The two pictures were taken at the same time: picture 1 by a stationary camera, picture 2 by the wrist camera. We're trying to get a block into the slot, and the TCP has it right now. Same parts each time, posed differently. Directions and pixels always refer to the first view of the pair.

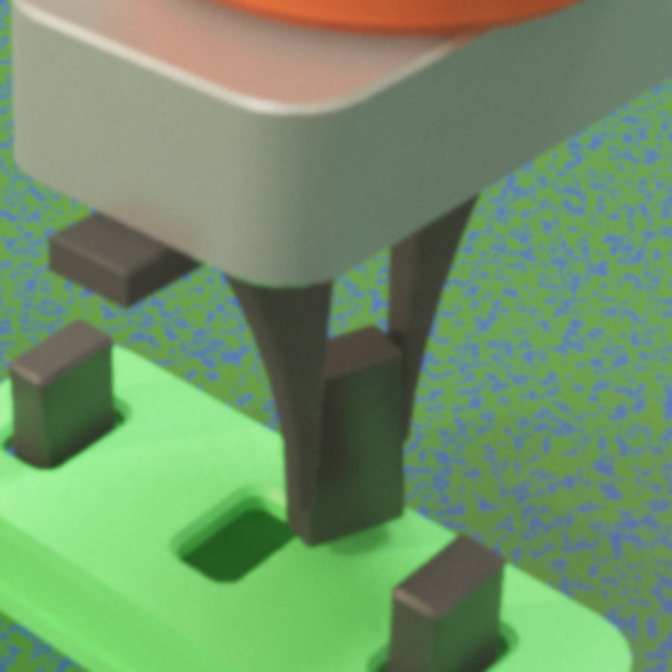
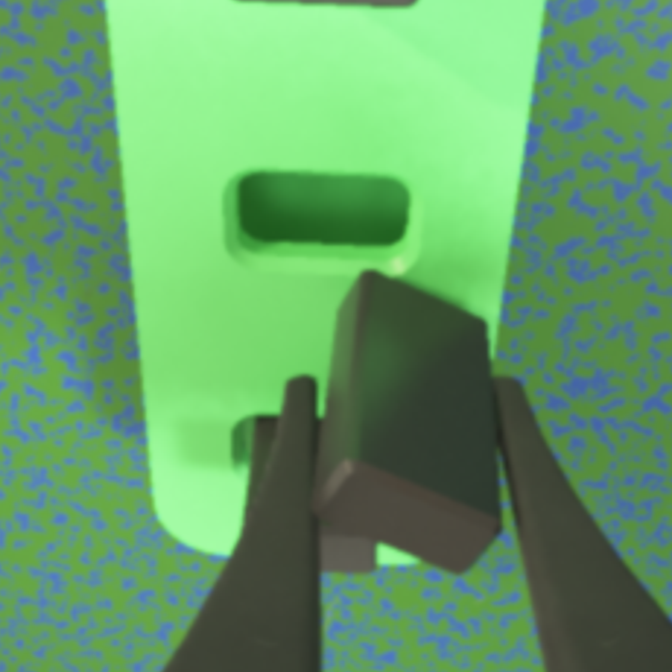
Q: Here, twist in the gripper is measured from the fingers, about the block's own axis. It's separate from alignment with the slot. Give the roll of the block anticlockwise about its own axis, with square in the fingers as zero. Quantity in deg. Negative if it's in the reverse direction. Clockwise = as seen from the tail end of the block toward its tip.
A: -24

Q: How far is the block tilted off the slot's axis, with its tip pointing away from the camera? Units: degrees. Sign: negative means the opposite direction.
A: 0

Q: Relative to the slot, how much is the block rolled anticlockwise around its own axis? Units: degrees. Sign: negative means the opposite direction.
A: -24
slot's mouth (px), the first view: [241, 532]
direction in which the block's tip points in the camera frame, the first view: [0.12, 0.84, 0.53]

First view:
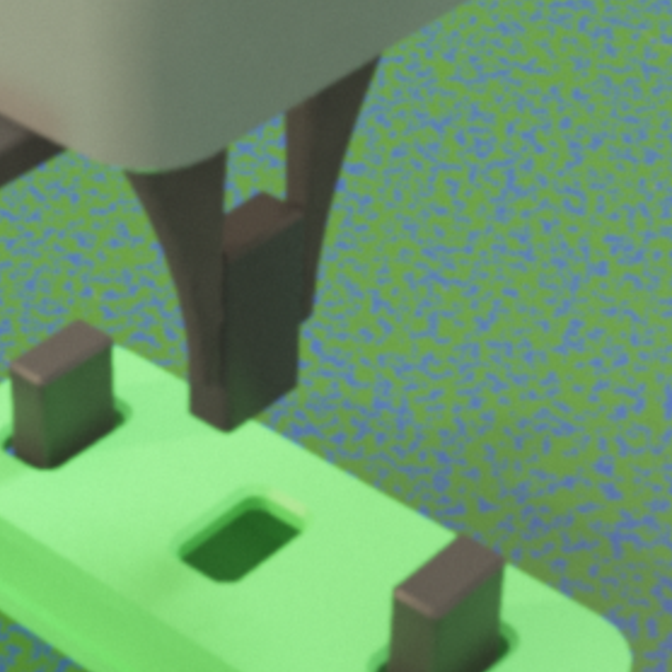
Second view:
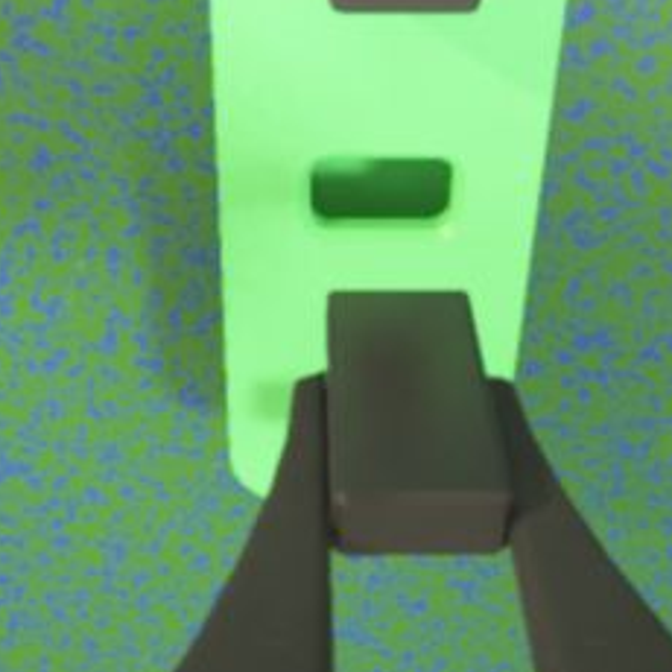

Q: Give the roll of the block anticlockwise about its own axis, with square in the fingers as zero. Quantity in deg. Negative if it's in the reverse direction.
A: 0

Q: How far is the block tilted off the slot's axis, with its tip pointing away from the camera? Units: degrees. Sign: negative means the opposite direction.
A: 0

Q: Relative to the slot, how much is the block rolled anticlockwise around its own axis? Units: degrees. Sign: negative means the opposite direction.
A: 0
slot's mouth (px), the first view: [241, 532]
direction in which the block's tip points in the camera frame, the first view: [0.05, 0.84, 0.54]
